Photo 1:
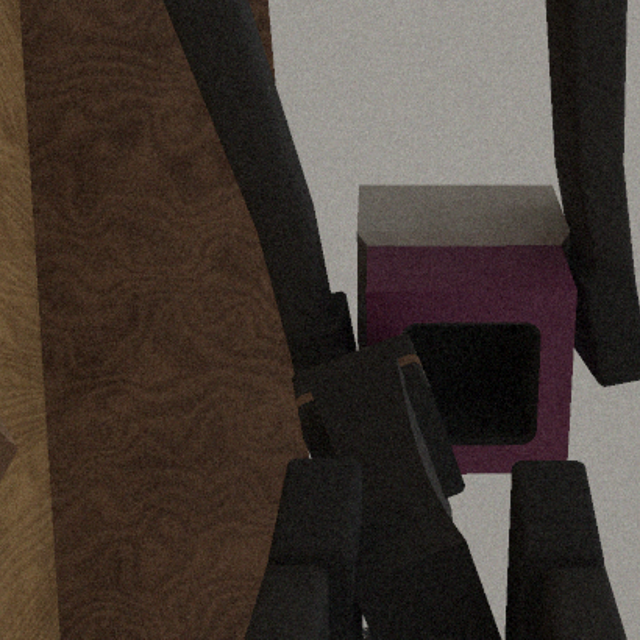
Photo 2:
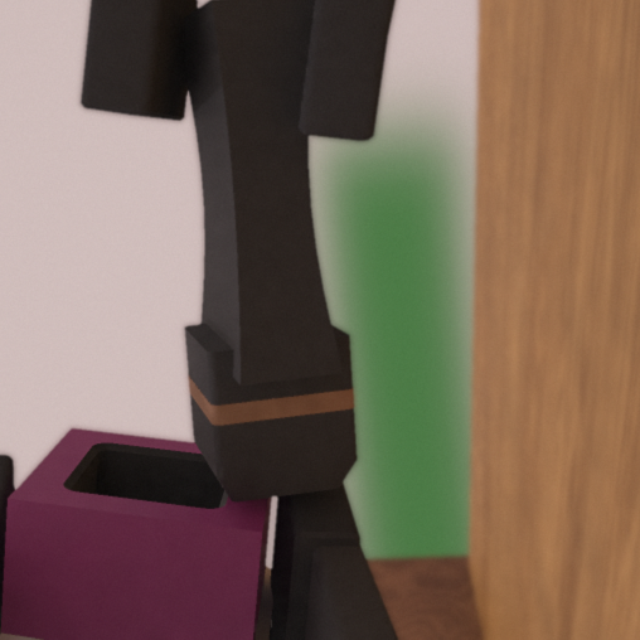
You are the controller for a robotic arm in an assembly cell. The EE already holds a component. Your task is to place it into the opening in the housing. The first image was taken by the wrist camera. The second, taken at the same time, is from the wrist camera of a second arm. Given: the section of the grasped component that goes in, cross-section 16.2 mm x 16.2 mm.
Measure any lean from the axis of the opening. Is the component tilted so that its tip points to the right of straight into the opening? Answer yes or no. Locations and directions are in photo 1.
no
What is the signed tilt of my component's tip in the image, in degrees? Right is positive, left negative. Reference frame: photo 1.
-8.8°
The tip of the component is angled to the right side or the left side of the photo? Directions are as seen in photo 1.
It is angled to the left side.
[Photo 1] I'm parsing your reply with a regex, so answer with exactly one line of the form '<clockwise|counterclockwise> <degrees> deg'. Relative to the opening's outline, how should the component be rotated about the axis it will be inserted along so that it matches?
clockwise 17.9 deg
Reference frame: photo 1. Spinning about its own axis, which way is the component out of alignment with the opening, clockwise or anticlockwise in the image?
It's out anticlockwise.
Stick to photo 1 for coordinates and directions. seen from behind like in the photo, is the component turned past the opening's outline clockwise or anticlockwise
anticlockwise
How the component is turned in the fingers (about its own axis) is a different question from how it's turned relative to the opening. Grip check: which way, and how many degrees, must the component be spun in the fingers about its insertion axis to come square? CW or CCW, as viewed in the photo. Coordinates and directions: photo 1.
CW 18.1°
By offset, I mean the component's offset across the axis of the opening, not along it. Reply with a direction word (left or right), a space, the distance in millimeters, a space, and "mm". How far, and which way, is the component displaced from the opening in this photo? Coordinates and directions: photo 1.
left 14 mm
